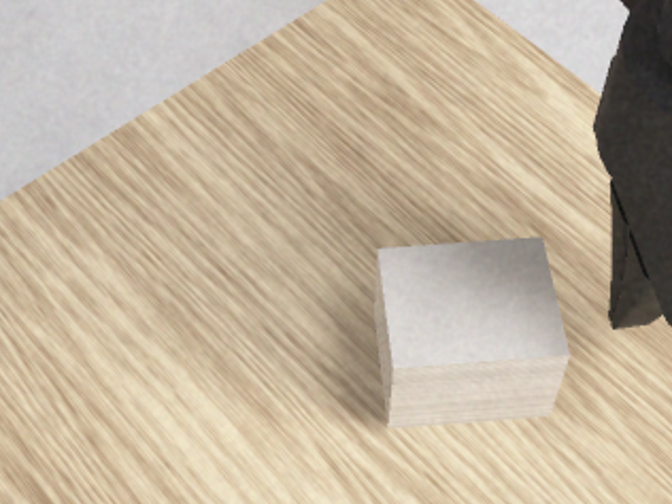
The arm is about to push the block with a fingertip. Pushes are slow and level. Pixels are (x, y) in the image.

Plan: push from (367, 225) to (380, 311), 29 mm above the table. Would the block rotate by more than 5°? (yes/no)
yes
